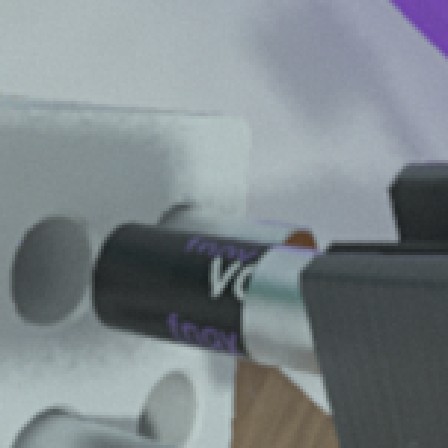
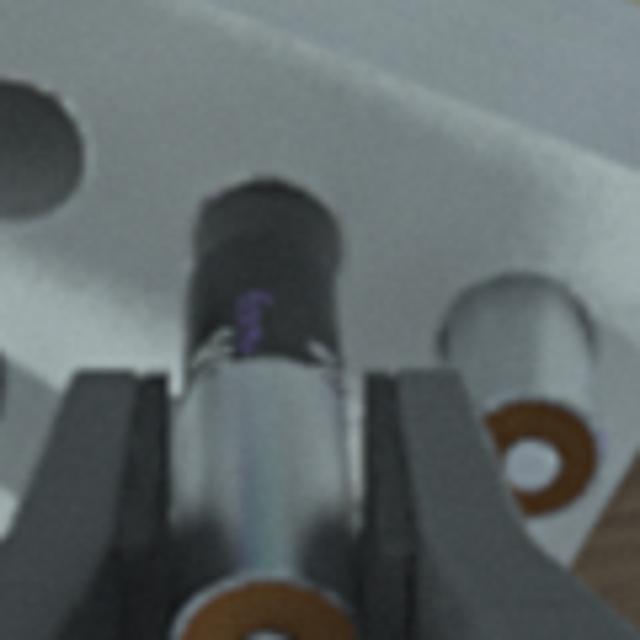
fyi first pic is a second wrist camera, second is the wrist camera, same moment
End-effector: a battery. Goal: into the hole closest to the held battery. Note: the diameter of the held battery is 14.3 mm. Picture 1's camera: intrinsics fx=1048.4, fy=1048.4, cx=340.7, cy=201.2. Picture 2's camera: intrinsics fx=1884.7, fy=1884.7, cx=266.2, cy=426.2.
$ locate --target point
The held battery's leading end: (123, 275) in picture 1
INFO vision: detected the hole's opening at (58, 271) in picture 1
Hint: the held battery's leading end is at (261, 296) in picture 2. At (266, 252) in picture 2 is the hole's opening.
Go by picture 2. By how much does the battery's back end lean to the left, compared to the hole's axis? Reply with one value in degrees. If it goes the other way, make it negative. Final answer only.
-4

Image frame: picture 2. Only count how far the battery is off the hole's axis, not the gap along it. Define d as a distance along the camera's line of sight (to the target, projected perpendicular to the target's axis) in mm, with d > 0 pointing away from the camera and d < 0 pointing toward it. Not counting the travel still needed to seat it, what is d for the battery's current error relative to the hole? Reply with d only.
-1.4

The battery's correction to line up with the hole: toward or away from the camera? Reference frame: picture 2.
Away

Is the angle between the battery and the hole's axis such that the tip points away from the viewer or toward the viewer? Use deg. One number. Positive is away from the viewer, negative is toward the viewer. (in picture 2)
-2

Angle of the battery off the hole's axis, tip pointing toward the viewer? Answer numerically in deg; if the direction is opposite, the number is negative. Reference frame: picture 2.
+2
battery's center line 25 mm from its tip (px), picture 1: (294, 308)
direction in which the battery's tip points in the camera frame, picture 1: [-0.90, -0.13, 0.41]
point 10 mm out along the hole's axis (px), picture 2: (261, 300)
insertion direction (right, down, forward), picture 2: [0.05, -0.53, 0.85]
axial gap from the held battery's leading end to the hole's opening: 11.7 mm
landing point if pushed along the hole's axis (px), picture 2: (267, 240)
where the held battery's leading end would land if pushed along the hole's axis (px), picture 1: (56, 262)
